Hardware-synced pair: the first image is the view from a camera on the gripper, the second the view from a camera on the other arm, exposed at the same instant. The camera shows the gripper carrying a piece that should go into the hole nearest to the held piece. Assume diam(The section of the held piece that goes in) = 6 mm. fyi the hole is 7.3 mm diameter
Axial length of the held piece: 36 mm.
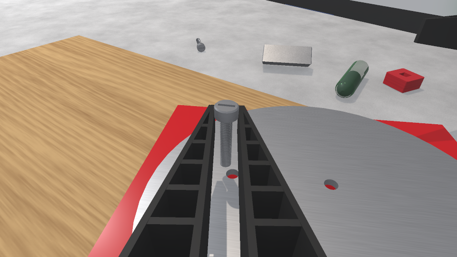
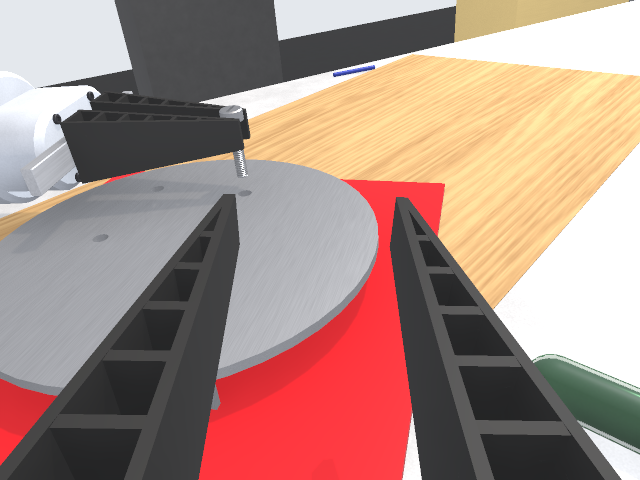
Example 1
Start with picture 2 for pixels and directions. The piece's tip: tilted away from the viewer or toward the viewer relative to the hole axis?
away
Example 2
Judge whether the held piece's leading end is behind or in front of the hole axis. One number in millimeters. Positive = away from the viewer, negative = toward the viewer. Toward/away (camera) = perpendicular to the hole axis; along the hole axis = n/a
4
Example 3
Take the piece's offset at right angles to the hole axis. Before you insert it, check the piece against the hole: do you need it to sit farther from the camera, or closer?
Closer
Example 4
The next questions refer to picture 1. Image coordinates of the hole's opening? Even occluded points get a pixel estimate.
[232, 173]
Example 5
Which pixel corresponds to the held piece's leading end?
[225, 163]
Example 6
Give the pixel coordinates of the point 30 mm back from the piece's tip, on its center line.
[226, 117]
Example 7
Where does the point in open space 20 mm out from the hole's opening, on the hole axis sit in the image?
[232, 146]
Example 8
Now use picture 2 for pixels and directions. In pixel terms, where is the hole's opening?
[244, 193]
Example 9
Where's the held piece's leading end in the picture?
[242, 175]
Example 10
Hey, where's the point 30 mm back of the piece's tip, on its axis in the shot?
[232, 121]
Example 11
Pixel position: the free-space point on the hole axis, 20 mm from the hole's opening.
[238, 158]
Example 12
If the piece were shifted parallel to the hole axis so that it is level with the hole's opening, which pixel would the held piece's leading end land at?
[245, 190]
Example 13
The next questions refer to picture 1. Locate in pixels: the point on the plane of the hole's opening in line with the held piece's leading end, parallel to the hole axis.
[225, 174]
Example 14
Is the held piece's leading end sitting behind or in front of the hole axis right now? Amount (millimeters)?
in front, 1 mm
